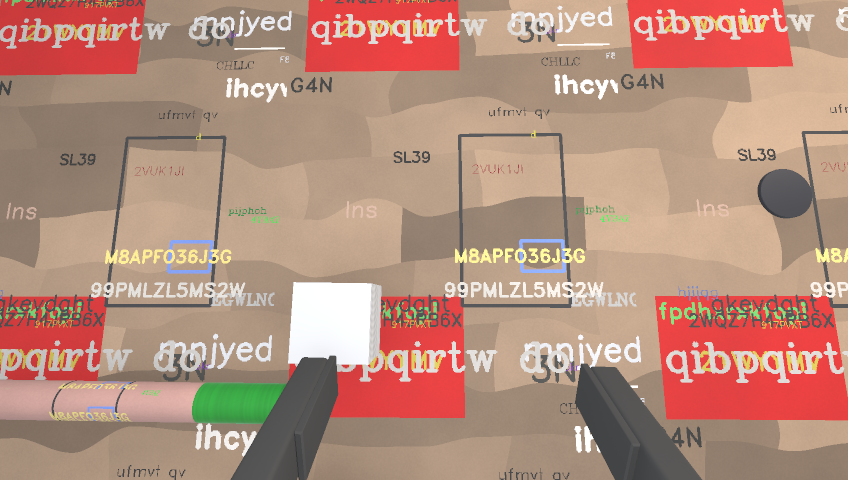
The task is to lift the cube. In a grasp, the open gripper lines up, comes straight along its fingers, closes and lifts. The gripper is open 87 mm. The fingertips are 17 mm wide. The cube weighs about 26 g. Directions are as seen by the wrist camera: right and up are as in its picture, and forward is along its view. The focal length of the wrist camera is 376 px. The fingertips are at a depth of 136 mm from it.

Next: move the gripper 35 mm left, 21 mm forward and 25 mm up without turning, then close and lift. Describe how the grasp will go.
It's held firmly, and lifts cleanly.

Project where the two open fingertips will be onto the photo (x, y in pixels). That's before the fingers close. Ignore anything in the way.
[266, 297] and [473, 302]

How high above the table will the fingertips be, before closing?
18 mm

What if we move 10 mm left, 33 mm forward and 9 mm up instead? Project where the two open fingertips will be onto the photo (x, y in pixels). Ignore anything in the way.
[332, 328] and [525, 334]
